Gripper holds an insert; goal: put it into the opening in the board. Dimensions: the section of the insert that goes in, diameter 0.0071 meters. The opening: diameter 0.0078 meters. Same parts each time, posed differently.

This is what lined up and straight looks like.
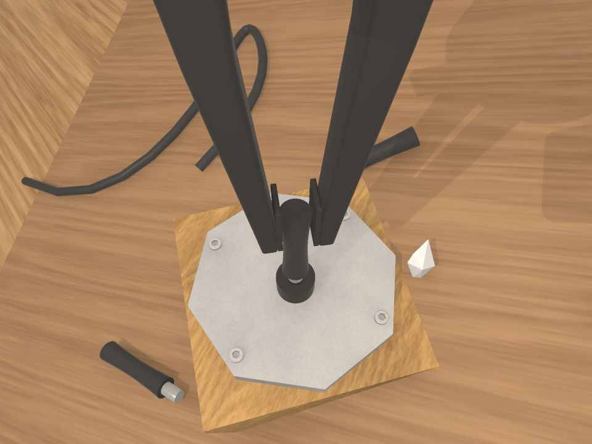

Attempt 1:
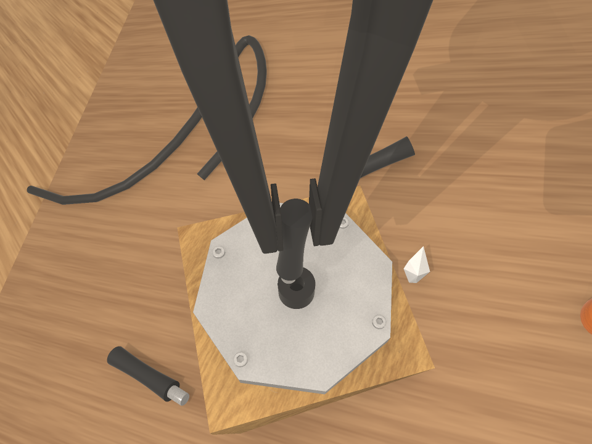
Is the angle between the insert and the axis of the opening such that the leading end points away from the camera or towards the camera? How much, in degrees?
0°
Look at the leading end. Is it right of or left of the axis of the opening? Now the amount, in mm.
Left, 3.7 mm
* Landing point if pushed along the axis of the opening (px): (288, 285)
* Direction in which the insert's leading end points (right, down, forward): [-0.06, 0.50, 0.87]

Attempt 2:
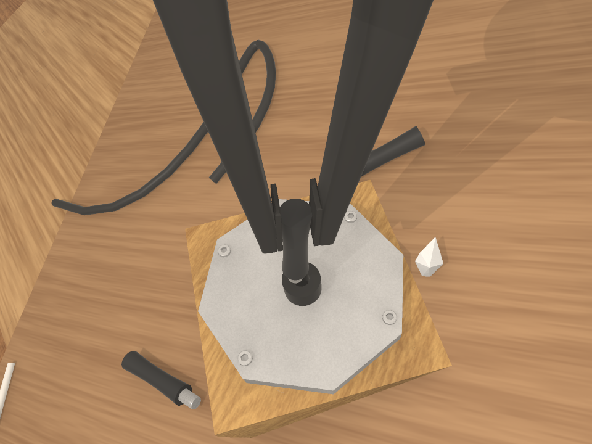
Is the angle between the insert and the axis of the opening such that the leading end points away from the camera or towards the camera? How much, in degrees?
Away, 3°
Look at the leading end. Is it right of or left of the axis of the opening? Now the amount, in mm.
Left, 2.3 mm
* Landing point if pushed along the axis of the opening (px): (296, 278)
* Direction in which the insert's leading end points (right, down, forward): [0.00, 0.49, 0.87]

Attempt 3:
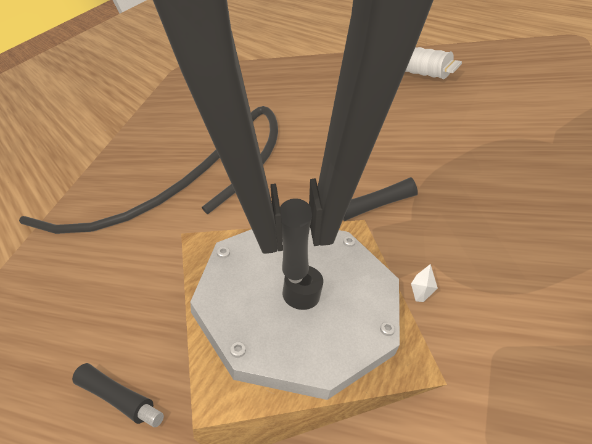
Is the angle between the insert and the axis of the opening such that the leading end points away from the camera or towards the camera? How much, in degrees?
Away, 19°
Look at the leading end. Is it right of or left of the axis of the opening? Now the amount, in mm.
Left, 4.1 mm
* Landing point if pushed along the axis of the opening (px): (295, 278)
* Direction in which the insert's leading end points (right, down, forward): [0.00, 0.49, 0.87]

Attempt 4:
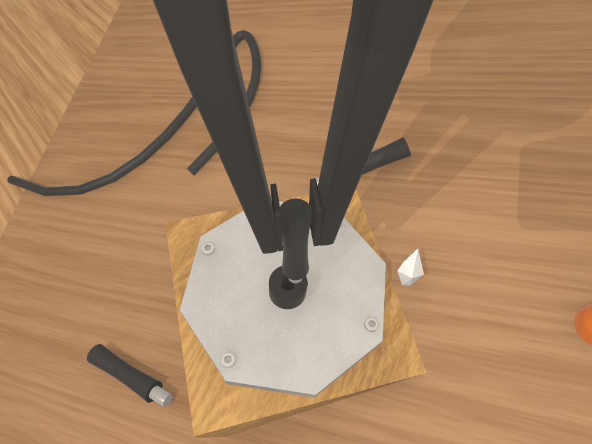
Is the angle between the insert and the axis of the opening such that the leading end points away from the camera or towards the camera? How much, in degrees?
Away, 1°
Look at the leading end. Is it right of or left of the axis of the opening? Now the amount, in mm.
Right, 3.1 mm
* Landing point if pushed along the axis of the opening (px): (295, 279)
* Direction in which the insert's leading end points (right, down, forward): [0.00, 0.49, 0.87]

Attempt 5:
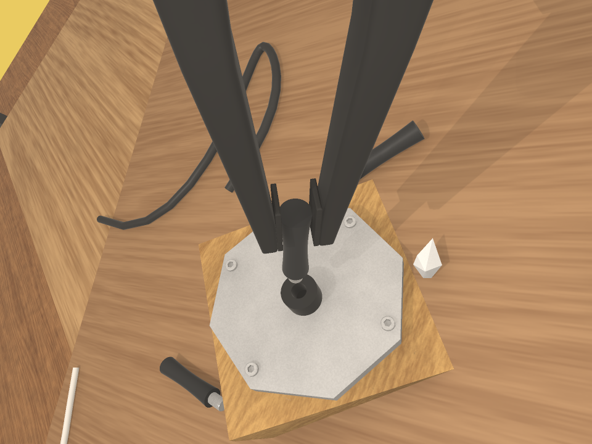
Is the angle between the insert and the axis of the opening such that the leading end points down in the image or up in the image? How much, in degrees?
Down, 1°
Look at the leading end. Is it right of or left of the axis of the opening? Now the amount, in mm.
Right, 1.5 mm
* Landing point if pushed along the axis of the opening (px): (301, 284)
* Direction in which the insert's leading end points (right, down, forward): [0.00, 0.49, 0.87]

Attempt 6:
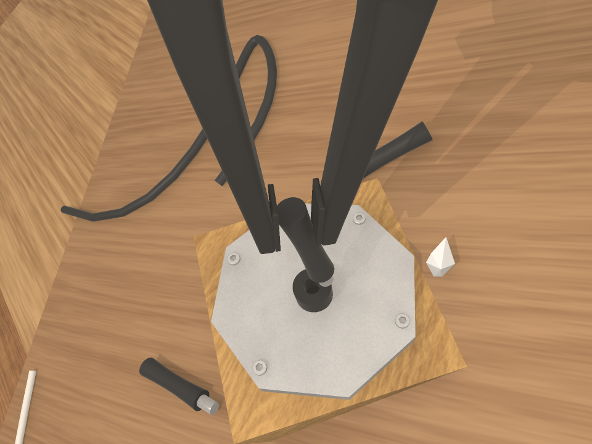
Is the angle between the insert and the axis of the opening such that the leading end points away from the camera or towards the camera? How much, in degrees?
Towards, 6°
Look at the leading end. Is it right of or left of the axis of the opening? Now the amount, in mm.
Right, 7.1 mm
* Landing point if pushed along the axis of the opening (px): (326, 283)
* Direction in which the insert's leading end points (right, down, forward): [0.28, 0.52, 0.81]

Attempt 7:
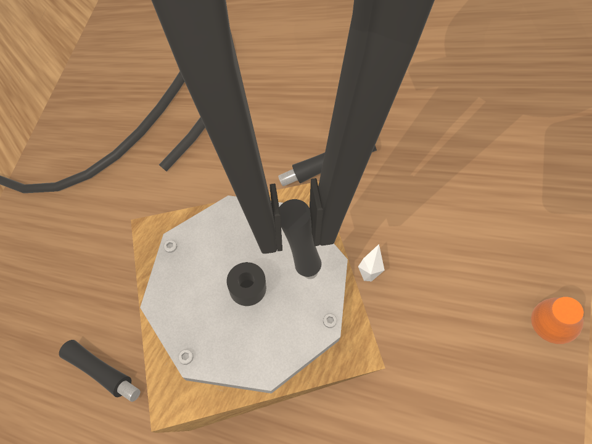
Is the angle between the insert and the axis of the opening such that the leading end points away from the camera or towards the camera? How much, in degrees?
Away, 1°
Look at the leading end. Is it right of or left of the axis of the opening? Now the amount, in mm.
Right, 30.3 mm
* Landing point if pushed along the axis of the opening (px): (309, 276)
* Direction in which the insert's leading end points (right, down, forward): [0.13, 0.45, 0.88]
